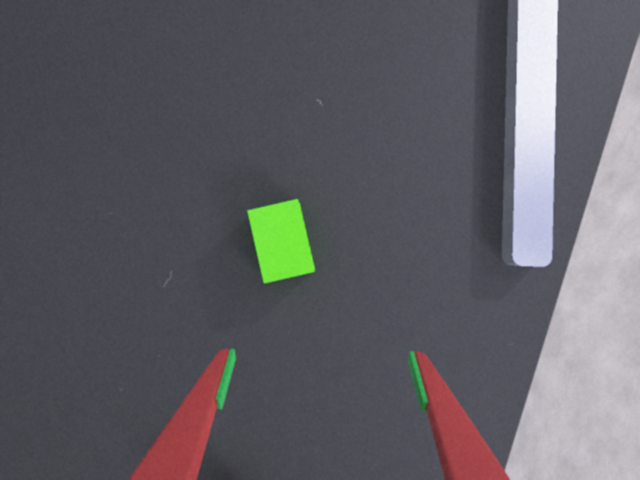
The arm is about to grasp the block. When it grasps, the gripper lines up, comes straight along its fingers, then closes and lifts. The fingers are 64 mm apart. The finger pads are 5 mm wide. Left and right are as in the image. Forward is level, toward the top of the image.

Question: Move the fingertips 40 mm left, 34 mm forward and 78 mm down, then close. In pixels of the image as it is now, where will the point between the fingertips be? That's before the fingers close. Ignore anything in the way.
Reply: [252, 258]

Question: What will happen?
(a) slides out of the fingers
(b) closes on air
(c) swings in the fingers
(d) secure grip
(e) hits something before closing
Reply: e

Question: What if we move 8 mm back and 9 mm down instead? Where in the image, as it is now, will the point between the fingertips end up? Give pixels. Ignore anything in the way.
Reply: [321, 368]

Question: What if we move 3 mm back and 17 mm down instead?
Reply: [321, 351]

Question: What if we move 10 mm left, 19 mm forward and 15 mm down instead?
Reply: [298, 297]

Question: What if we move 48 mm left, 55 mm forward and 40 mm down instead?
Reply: [221, 215]

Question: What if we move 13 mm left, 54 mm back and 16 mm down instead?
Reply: [289, 477]

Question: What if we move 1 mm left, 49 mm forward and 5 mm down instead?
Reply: [320, 224]
